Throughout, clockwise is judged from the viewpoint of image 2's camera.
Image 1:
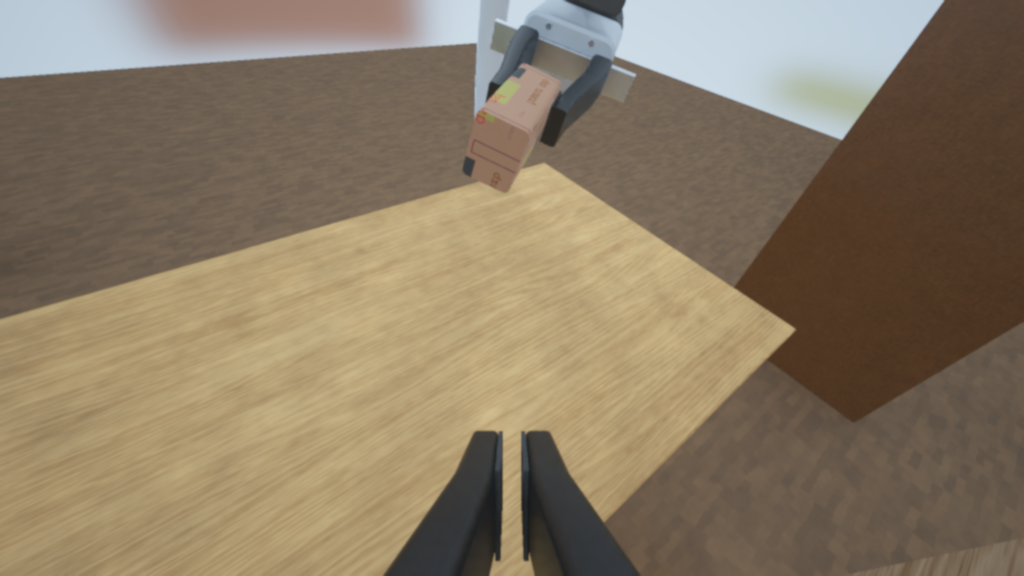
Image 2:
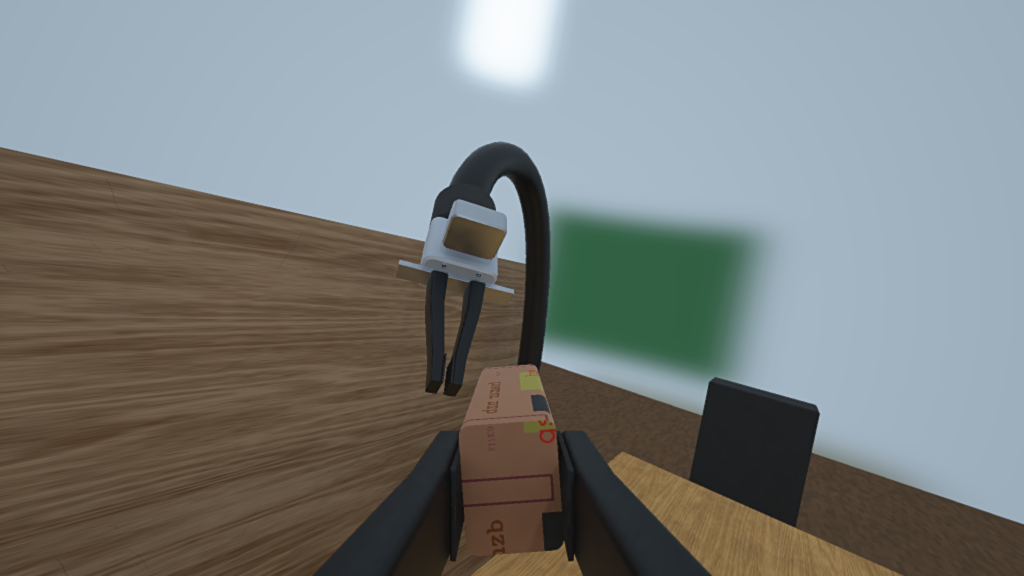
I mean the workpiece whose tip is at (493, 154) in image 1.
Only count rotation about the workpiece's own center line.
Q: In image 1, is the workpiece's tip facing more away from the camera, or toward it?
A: toward
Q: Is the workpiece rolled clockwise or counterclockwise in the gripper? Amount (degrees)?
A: 4.1 deg counterclockwise
